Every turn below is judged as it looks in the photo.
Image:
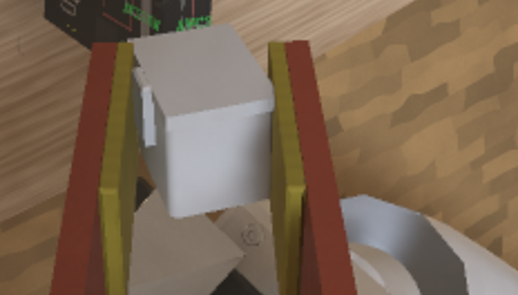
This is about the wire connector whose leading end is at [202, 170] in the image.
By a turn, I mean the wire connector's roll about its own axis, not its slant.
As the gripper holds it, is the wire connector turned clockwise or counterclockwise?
counterclockwise
